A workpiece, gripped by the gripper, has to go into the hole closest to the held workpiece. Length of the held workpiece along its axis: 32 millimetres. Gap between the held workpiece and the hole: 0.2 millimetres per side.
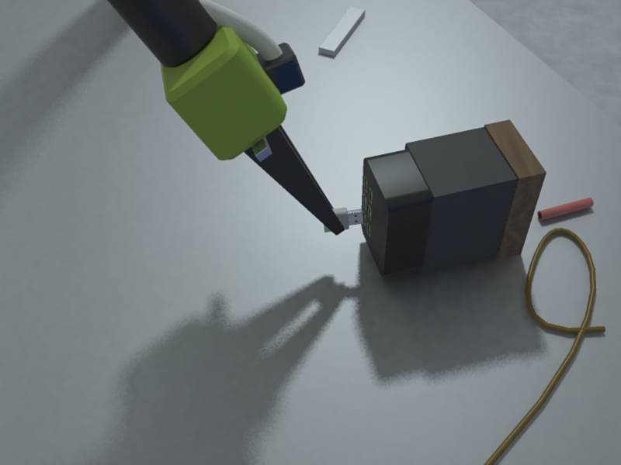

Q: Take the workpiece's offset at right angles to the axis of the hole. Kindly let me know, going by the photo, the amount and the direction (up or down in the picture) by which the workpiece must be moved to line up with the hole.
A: Up, 1 mm

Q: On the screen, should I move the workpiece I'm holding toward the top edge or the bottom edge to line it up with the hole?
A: top

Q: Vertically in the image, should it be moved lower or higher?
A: Higher

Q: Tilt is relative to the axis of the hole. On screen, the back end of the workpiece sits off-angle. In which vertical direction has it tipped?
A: Up

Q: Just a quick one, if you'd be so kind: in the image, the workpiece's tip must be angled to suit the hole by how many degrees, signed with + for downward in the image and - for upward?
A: -5°

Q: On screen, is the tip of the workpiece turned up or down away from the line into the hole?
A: down

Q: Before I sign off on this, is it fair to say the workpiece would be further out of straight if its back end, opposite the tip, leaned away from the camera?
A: Yes

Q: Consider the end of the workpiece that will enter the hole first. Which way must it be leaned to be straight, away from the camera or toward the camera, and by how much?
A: Away from the camera, 9°

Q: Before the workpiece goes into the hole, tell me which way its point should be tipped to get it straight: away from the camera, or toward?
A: Away
